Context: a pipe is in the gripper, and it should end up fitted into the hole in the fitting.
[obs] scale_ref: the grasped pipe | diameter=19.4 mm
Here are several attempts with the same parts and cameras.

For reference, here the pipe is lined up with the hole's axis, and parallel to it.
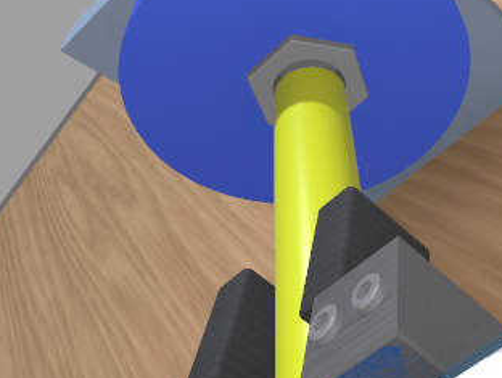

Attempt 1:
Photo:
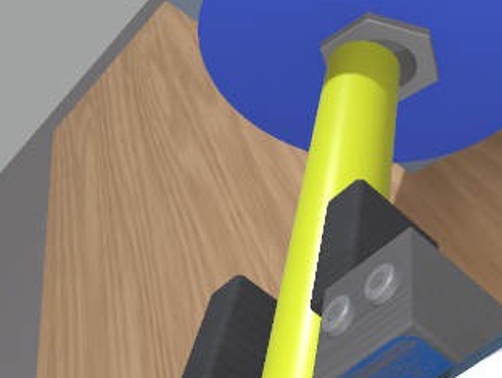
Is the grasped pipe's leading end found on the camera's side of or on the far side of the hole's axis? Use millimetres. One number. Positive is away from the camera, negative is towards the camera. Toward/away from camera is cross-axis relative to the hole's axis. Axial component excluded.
-2
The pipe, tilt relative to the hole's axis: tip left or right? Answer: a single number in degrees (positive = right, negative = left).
2.1
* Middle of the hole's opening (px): [380, 65]
